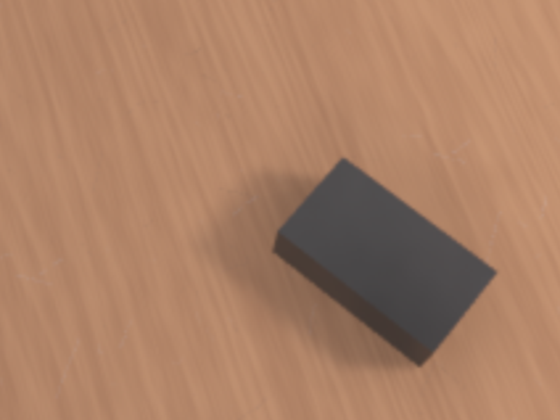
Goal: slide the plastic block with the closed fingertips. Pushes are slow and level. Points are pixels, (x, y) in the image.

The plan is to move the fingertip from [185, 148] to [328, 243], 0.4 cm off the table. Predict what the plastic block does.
It slides along with almost no turn.
